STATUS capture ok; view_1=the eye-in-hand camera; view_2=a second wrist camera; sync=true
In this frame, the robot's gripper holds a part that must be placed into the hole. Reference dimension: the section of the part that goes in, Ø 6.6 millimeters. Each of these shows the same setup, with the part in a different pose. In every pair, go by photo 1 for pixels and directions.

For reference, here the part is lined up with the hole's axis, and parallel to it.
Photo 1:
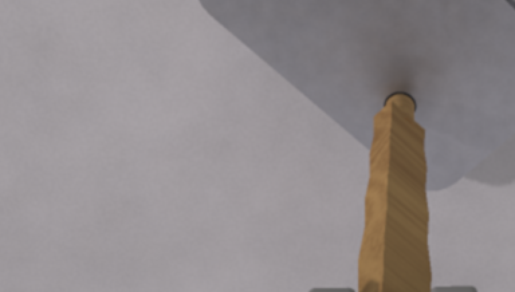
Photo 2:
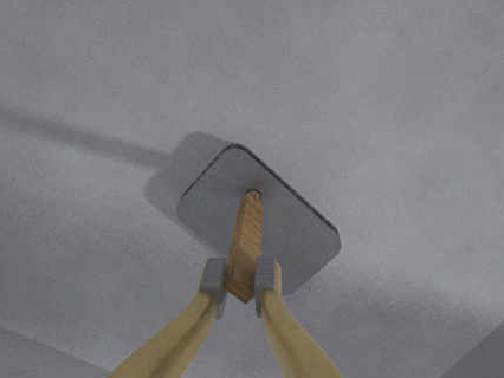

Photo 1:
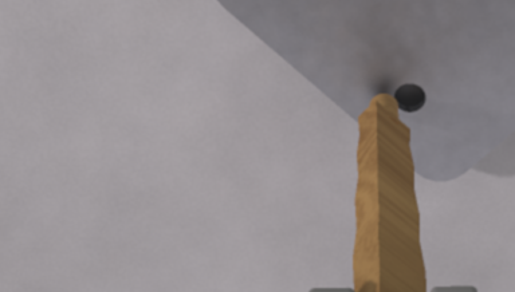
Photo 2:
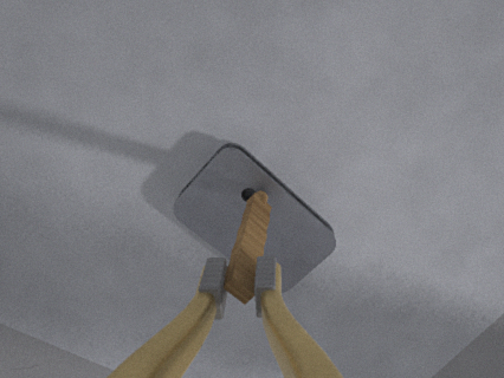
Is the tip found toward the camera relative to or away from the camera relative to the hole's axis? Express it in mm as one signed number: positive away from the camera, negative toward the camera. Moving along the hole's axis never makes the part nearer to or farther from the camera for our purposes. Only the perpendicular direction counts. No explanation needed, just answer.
0.6

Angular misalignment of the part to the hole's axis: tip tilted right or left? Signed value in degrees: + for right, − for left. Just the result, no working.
-3

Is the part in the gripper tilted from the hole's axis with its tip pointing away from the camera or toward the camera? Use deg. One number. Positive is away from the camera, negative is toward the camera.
0

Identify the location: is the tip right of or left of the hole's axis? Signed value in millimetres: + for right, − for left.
-6.1

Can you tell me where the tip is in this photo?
(383, 106)
